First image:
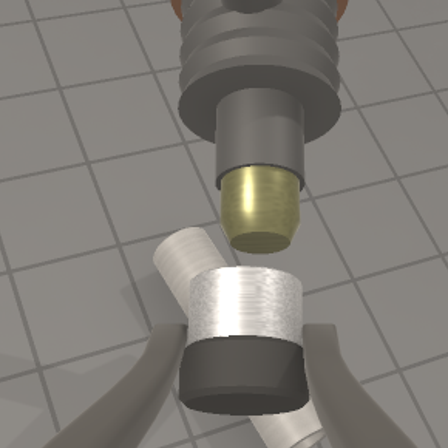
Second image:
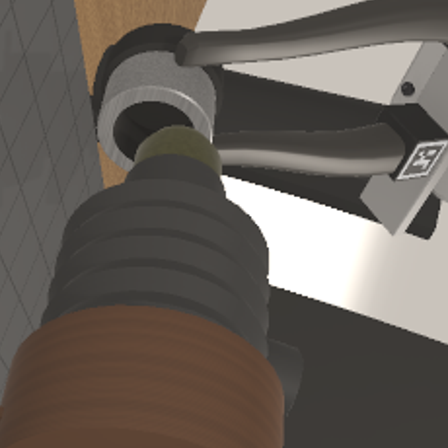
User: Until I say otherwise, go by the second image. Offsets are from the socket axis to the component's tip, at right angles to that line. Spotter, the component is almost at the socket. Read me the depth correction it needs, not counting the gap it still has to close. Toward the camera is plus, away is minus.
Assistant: -2 mm
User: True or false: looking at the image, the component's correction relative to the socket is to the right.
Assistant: False
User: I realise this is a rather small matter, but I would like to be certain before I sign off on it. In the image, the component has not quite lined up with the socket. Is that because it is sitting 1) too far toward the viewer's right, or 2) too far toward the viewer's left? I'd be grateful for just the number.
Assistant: 1
